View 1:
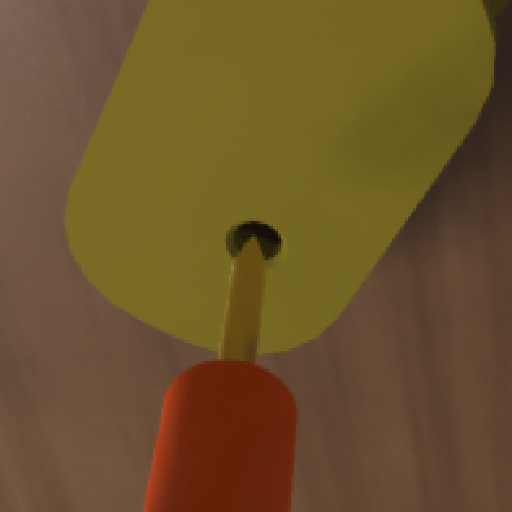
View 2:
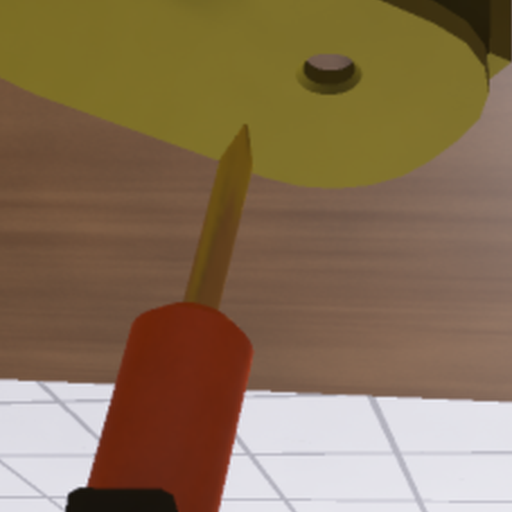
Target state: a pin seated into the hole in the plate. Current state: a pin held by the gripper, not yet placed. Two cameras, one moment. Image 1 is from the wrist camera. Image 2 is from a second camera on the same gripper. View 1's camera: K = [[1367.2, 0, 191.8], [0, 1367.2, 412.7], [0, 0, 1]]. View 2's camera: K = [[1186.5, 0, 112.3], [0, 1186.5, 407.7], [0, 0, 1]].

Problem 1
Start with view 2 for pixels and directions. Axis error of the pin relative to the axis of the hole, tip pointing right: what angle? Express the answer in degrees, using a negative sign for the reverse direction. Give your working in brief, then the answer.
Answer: Tip at [245, 125]
30 mm back along its center line: [188, 354]
If it were straight, that would be at [219, 378]
The difference has a component of 30.4 px left
At about 10.18 px/mm, that's 30.4 / 10.18 = 3.0 mm
Its back end leans asin(3.0 / 30) = 6° that way, so its tip points right
So: 6

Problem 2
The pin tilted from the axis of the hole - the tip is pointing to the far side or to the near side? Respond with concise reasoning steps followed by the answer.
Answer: If it were straight, the pin would be seen about 55° from end-on
It's seen about 47° from end-on
Its back end leans 55 - 47 = 8° to the near side, so its tip points to the far side
So: far side

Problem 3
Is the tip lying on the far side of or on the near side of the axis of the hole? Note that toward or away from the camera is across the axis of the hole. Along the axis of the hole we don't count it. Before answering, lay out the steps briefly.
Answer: View 2: tip at [245, 125], hole at [328, 74]
View 1: tip at [253, 237], hole at [256, 245]
Let g be the gap along the axis, d the offset away from view 2's camera, and s the offset to the right in view 2
s ≈ -8.5 mm
In view 2 it looks 5.6 mm out along the axis: 0.79 g + 0.61 d + 0.02 s = 5.6
In view 1 it looks -0.5 mm across the axis (right is positive): -0.95 d + 0.31 s = -0.5
Solving: g = 9.0 mm, d = -2.2 mm
So: near side
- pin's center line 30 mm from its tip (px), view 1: [229, 421]
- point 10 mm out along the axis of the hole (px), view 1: [237, 302]
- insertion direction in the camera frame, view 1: [0.24, -0.71, 0.66]
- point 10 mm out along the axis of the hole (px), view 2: [322, 150]
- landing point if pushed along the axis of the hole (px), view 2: [253, 57]
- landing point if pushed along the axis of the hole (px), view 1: [270, 186]
